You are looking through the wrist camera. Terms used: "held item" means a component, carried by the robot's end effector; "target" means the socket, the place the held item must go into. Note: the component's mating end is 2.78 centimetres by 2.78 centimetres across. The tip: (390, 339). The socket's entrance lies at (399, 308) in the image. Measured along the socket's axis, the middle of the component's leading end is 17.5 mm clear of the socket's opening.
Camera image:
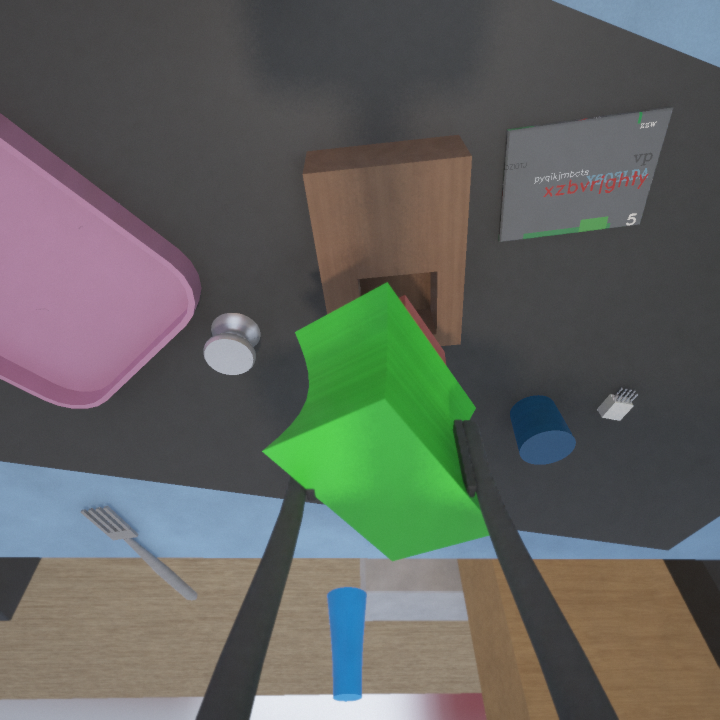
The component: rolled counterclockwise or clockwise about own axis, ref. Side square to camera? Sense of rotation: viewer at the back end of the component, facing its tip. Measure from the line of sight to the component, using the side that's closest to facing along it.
counterclockwise

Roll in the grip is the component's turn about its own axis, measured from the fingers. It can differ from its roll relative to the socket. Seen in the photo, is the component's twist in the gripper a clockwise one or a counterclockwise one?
It's a counterclockwise twist.

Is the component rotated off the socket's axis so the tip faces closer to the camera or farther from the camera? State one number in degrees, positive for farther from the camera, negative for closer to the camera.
2

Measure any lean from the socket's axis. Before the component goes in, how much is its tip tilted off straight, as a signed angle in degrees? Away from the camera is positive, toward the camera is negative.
+2°

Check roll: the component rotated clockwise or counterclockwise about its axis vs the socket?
counterclockwise

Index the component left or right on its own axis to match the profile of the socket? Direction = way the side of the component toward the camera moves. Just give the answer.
right

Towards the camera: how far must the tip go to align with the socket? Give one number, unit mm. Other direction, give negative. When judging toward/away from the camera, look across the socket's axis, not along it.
0.3

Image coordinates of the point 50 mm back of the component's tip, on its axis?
(389, 449)

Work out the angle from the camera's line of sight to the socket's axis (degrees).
36°

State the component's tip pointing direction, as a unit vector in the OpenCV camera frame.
[0.06, -0.64, 0.77]

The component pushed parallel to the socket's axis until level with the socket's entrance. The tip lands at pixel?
(387, 310)
